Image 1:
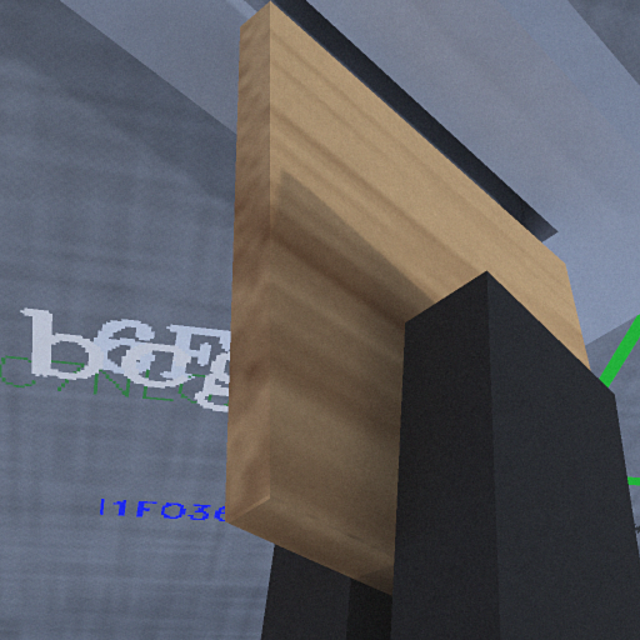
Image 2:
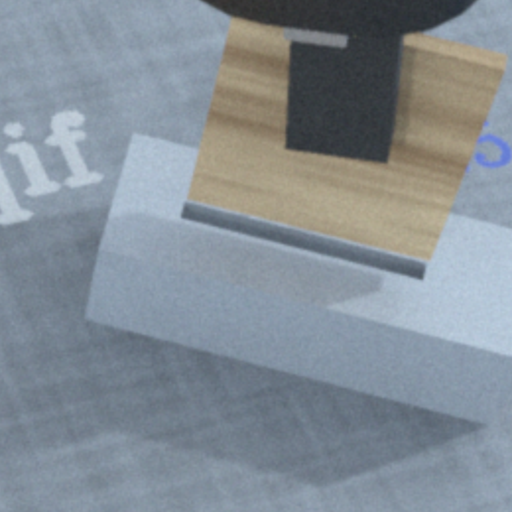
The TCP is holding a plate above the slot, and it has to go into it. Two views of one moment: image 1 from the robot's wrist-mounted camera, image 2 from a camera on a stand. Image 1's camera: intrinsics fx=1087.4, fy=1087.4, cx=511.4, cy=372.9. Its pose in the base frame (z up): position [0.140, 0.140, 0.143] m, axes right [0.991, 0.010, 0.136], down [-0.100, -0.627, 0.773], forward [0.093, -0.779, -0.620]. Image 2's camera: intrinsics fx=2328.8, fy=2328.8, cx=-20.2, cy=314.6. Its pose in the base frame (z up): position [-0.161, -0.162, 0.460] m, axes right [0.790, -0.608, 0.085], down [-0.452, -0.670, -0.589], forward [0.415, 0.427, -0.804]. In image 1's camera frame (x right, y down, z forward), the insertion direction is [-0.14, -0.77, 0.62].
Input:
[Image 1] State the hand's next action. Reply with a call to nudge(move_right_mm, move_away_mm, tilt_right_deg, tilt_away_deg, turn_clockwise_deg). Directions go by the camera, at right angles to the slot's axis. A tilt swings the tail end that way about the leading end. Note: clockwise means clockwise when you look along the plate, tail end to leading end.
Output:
nudge(-0.2, 0.0, 0, 0, 0)
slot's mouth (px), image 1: [417, 127]
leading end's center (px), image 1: [423, 159]
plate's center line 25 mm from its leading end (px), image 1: [442, 294]
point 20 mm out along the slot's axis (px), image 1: [430, 227]
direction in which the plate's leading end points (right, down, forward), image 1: [-0.14, -0.77, 0.62]
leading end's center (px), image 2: [309, 222]
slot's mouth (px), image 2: [303, 240]
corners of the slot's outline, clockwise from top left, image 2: [184, 201], [426, 263], [423, 280], [180, 217]
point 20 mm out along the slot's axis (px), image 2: [319, 188]
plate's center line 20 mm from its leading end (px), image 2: [326, 169]
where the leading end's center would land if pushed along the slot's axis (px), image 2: [304, 240]
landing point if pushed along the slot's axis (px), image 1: [419, 127]
